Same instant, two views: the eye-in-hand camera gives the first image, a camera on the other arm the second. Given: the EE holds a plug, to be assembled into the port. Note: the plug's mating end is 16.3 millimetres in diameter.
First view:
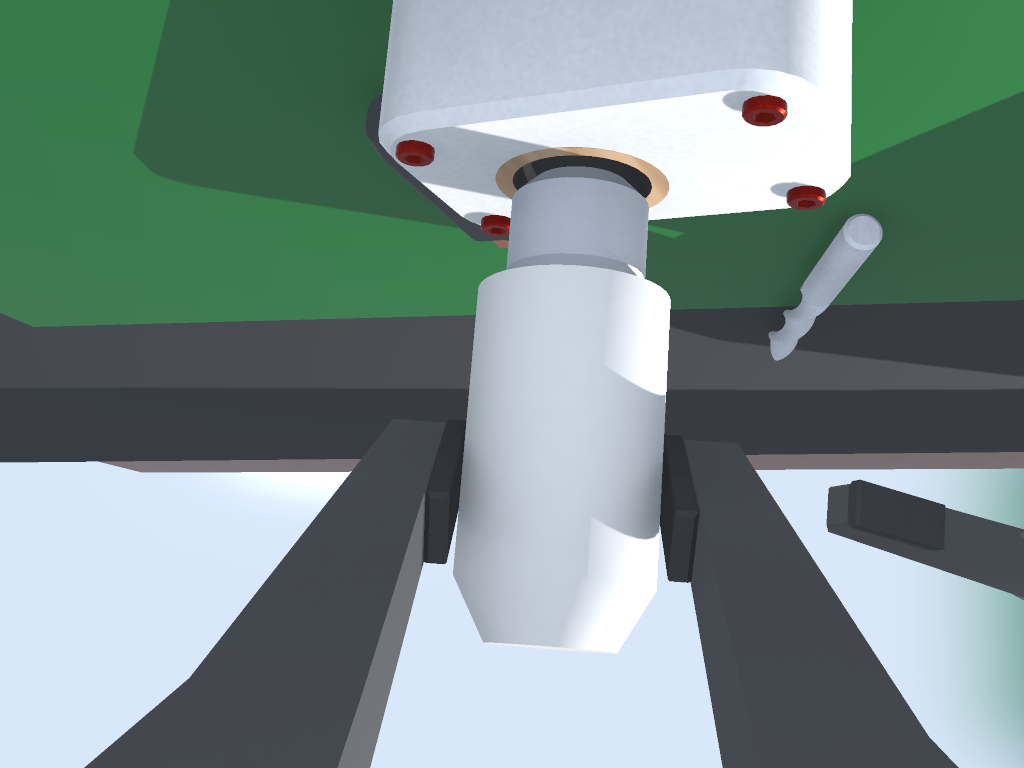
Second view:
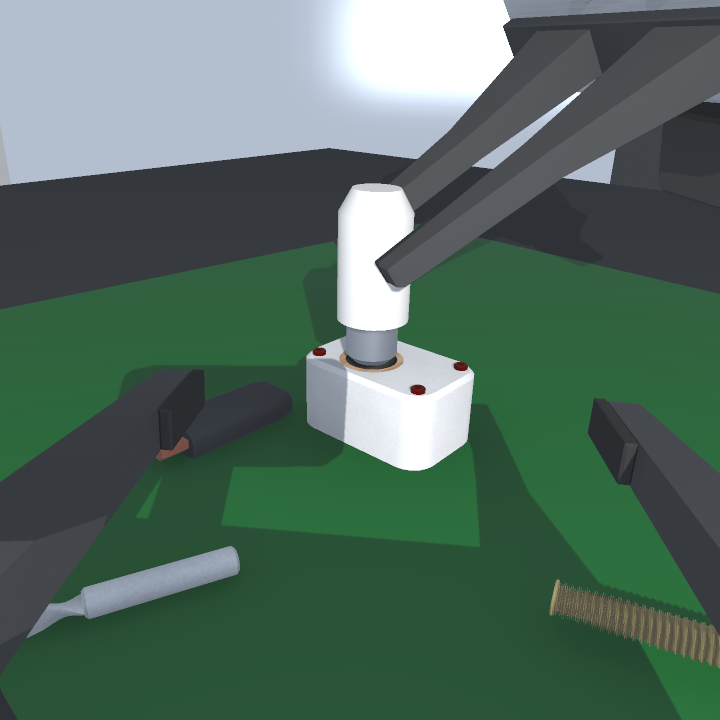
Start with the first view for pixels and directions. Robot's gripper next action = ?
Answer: It's lined up and straight, so slide it straight in.

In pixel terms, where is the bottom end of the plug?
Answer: [581, 186]

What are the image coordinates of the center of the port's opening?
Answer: [582, 184]

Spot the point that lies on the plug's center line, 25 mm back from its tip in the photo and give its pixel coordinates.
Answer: [567, 388]

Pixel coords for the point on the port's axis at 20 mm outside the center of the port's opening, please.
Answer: [571, 345]

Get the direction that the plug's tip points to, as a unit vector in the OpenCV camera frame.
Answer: [0.08, -0.97, 0.24]

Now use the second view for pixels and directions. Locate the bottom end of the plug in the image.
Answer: [371, 358]

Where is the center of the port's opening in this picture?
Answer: [371, 358]

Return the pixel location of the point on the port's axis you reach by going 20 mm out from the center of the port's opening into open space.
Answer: [373, 300]

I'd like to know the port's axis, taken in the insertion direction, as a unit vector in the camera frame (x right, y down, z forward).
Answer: [-0.03, 0.91, 0.40]

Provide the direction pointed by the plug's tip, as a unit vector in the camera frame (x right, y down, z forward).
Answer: [-0.03, 0.92, 0.40]

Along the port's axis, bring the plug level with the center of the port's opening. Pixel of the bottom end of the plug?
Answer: [371, 358]

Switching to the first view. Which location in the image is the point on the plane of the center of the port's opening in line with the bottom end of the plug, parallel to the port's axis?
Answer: [581, 185]
